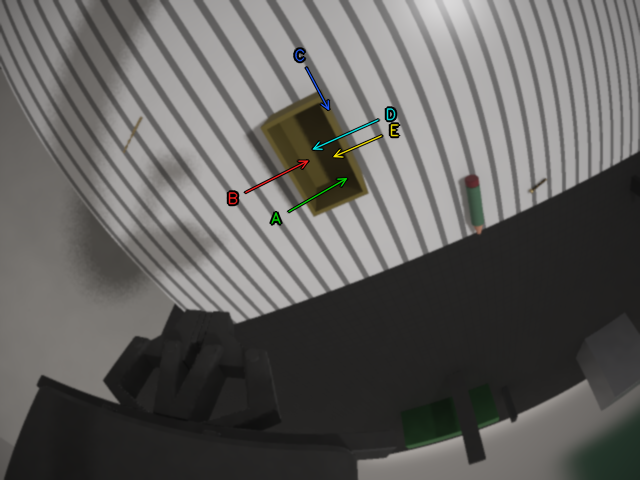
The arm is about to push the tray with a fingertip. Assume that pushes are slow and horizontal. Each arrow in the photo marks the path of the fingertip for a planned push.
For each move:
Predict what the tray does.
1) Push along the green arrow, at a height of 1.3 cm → It slides, and turns counterclockwise by about 35° (seen from above).
